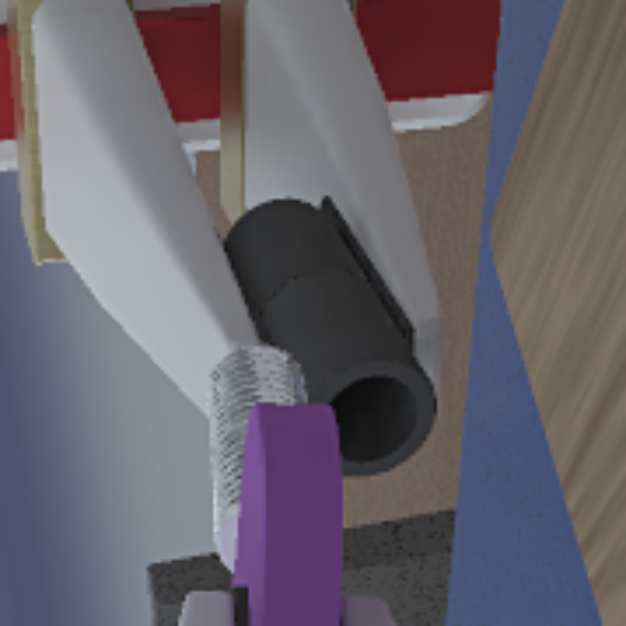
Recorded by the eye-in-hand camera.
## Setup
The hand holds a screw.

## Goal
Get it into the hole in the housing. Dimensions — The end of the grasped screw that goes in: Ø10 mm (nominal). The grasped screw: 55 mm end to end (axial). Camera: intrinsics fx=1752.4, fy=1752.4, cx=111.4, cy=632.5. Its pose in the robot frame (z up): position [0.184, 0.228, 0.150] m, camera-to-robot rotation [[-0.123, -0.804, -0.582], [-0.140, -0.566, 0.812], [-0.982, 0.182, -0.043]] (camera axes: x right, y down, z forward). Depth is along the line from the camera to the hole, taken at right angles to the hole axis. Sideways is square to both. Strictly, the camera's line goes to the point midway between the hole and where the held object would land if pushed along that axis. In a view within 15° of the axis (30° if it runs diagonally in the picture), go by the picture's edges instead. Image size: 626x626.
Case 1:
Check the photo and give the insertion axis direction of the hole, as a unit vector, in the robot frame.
[0.04, 1.00, 0.02]
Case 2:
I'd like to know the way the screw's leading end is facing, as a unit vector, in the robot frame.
[0.03, 0.99, -0.17]
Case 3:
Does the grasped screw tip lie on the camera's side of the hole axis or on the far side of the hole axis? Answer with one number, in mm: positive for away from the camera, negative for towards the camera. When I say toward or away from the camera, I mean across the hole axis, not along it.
-11.5
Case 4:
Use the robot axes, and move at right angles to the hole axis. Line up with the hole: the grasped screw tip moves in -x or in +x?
-x
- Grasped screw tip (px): [256, 384]
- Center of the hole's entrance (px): [370, 420]
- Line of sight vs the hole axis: 35°
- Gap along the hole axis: 1.5 mm
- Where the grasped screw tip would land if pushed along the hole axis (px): [252, 377]
